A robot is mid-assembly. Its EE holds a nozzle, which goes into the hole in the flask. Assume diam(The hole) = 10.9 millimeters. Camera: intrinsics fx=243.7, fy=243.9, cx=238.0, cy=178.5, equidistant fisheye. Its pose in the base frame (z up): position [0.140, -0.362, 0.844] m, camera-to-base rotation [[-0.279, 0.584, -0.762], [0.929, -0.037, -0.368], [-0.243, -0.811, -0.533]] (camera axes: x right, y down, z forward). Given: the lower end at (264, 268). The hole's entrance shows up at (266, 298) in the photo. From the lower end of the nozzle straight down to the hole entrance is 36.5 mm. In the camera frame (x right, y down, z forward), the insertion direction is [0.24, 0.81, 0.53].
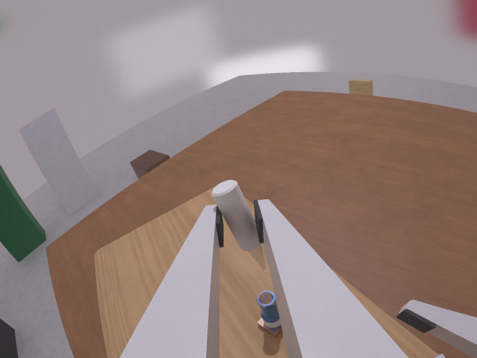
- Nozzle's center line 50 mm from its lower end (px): (234, 208)
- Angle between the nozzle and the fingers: 88 degrees
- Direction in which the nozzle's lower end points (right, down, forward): [0.39, 0.84, 0.37]
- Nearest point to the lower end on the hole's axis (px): (257, 272)
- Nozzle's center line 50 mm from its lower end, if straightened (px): (247, 213)
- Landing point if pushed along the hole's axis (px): (272, 294)

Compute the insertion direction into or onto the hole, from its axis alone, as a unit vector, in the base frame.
[0.00, 0.00, -1.00]

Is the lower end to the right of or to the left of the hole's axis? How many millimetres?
Right, 5.5 mm

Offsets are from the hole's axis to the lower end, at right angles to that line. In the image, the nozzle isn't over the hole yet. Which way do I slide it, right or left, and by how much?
Left, 5.5 mm

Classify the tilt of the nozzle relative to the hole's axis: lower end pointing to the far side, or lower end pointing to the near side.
Near side

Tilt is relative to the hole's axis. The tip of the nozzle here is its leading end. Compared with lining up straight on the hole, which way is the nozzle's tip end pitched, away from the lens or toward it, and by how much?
Toward the lens, 10°

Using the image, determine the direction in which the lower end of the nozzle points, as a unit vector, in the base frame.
[0.10, 0.19, -0.98]

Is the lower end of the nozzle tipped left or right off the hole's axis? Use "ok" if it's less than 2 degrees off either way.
Right

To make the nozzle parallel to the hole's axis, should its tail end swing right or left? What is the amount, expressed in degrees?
Right, 7 degrees

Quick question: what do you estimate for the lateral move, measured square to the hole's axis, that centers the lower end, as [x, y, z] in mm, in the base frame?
[4.0, -4.1, 0.0]
